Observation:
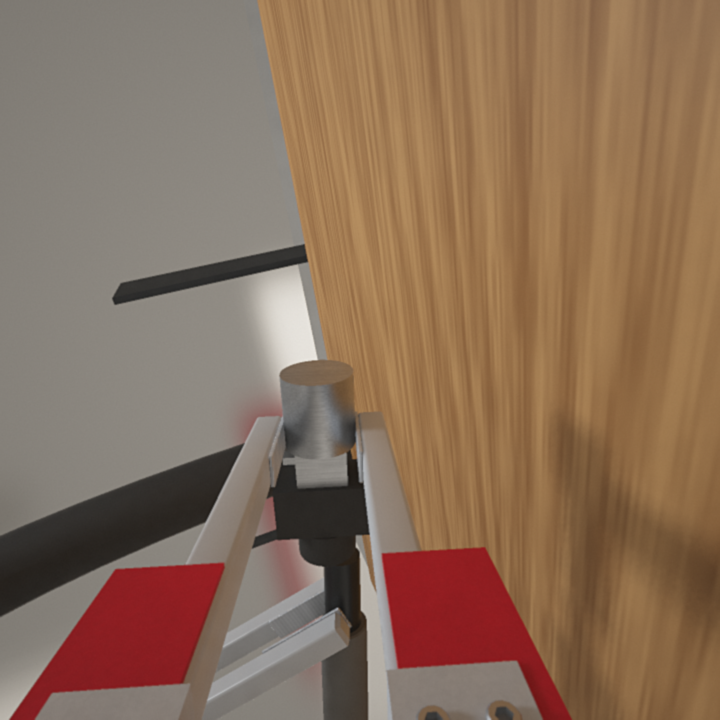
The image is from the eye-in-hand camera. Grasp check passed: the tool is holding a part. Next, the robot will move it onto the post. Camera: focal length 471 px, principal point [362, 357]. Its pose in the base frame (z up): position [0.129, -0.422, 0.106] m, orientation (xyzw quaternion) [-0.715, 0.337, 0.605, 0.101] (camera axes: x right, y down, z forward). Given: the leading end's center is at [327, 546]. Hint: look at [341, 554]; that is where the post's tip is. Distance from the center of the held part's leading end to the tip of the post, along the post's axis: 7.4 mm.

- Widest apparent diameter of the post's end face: 37 px
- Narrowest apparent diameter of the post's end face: 22 px
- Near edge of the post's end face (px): [342, 565]
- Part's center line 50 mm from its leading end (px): [320, 425]
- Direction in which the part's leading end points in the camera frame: [0.03, 0.95, 0.32]
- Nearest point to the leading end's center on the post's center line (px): [341, 537]
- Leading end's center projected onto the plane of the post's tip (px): [328, 564]
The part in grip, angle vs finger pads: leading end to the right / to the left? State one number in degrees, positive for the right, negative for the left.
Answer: 0.2
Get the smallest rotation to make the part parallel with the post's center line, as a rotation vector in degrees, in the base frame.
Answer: [-1, 3, 7]
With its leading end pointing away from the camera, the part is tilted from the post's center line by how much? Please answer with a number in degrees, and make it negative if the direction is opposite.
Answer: 7.5
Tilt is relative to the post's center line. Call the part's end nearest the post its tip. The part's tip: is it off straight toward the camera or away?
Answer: Away, by 7.5°.
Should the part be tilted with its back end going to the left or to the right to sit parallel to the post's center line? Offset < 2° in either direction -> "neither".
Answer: neither
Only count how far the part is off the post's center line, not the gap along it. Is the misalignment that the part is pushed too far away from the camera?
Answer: No
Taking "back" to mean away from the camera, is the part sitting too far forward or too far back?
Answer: too far forward
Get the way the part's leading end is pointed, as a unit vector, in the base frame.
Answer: [-0.83, -0.54, 0.14]
